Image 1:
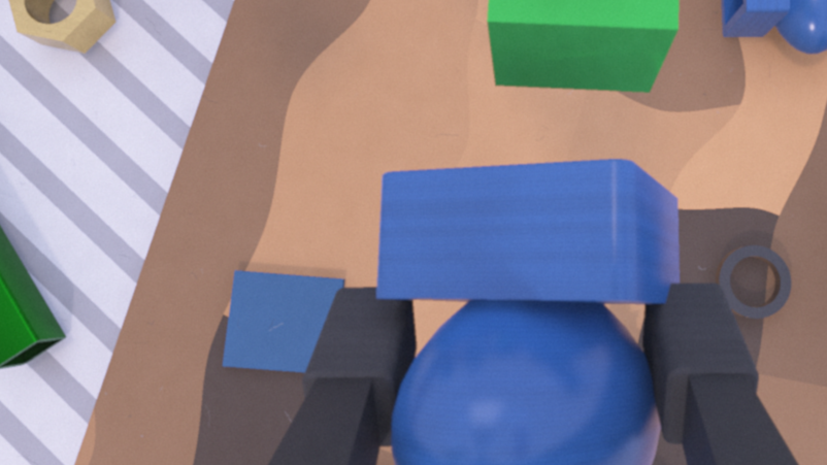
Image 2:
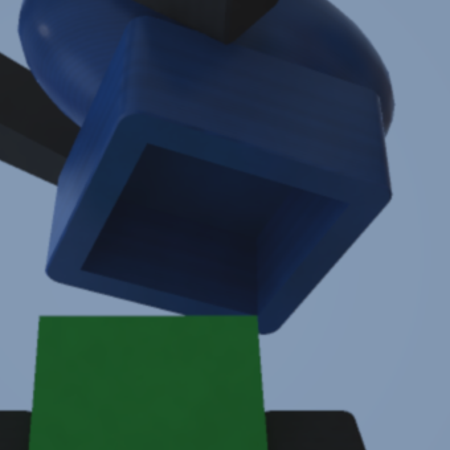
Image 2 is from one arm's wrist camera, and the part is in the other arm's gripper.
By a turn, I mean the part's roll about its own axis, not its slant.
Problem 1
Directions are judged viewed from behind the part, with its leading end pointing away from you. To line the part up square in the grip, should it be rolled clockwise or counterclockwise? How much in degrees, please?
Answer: 20° clockwise

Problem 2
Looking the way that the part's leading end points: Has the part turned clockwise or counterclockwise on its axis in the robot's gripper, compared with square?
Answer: Counterclockwise
